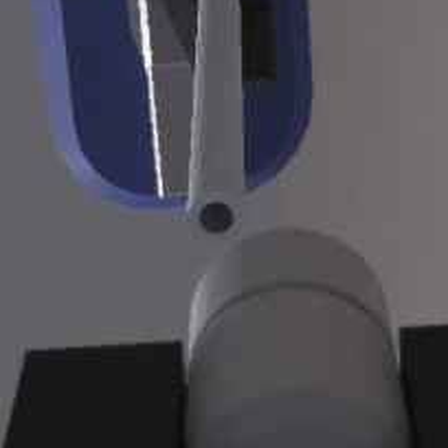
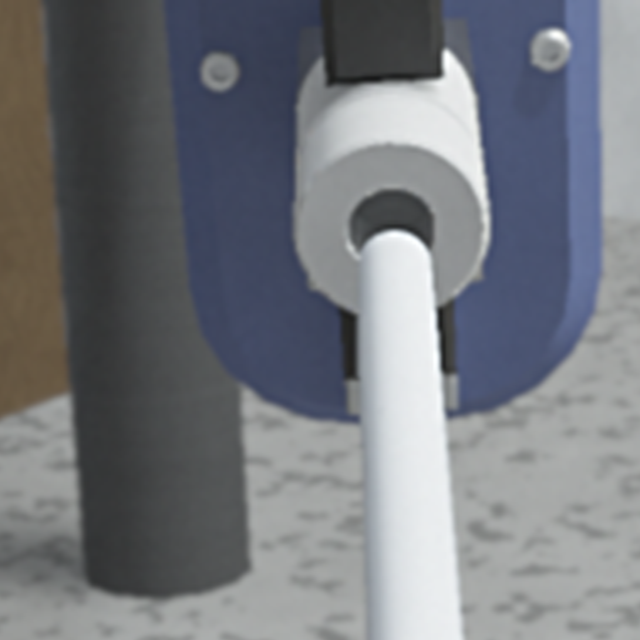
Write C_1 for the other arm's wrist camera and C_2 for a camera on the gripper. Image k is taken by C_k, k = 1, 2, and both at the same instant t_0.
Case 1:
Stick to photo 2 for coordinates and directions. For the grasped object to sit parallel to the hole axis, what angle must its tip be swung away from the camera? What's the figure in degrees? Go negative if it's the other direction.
-0.3

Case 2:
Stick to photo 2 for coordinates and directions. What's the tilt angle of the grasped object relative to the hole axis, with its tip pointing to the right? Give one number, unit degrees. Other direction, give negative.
-0.1

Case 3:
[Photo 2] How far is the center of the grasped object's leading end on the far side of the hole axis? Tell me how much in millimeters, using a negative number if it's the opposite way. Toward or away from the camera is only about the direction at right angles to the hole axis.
-7.0
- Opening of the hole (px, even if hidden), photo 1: (288,317)
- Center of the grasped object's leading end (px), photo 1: (216,218)
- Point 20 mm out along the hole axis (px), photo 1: (283,233)
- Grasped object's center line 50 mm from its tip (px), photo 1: (218,75)
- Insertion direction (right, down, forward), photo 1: [-0.01, 0.37, -0.93]
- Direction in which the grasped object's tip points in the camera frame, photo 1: [-0.01, 0.37, -0.93]
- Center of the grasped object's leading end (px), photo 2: (393,267)
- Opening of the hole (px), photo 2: (391,230)
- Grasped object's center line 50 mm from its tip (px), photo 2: (408,545)
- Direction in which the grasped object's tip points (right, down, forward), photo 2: [0.02, -0.50, 0.87]
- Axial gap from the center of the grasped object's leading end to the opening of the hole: 25.5 mm
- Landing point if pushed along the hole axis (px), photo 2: (388,159)
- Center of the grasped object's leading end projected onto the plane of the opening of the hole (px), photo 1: (213,321)

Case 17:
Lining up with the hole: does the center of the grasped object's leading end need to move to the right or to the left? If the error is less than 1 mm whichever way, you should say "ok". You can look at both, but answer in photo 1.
Right

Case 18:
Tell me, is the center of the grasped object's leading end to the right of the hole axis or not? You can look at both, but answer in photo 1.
No
